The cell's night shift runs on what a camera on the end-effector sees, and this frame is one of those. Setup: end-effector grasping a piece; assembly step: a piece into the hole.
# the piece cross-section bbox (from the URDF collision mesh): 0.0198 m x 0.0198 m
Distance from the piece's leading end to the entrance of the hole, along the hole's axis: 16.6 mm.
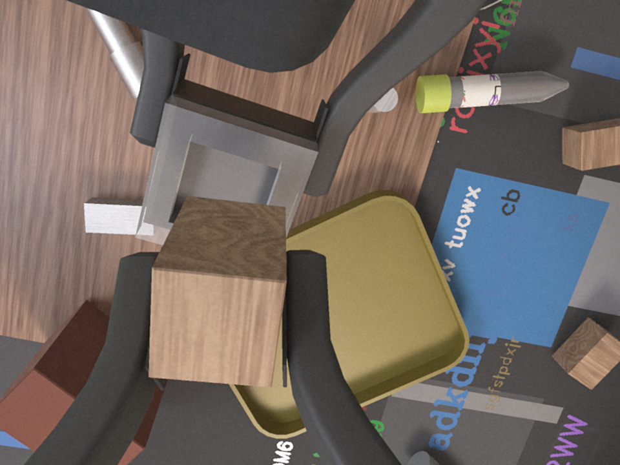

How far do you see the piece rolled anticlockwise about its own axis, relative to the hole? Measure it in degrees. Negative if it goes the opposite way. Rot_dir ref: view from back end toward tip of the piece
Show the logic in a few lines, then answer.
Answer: Across its tip, its midline runs from [185, 240] to [279, 250]
Matched to the hole, that would run from [186, 231] to [278, 258]
So it's rolled about 11° anticlockwise
So: 11

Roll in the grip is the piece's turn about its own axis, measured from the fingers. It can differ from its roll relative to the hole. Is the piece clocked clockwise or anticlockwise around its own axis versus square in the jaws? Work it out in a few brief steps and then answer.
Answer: Across its tip, its midline runs from [185, 240] to [279, 250]
Square in the fingers, that would run from [185, 245] to [280, 244]
So it's rolled about 8° clockwise
So: Clockwise

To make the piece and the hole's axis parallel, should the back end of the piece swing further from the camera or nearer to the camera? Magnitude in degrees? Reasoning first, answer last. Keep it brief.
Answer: If it were straight, the piece would be seen about 31° from end-on
It's seen about 25° from end-on
Its back end leans 31 - 25 = 6° nearer to the camera, so its tip points further from the camera
So: Further, 6°

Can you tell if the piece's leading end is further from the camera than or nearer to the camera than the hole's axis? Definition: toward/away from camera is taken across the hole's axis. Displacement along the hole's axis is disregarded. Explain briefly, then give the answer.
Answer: Tip at [232, 245], hole at [223, 196]
Gap along the axis ≈ 16.6 mm
Pushed straight in, it lands at [239, 210]
Its miss has a component of 9.6 px further from the camera
Scale that way ≈ 3.81 px/mm
Offset = 9.6 / 3.81 = 2.5 mm
So: Further
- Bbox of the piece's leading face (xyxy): [182, 195, 285, 291]
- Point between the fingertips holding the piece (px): [226, 261]
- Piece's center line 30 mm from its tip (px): [217, 322]
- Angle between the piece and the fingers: 35°
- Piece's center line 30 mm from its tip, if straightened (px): [215, 338]
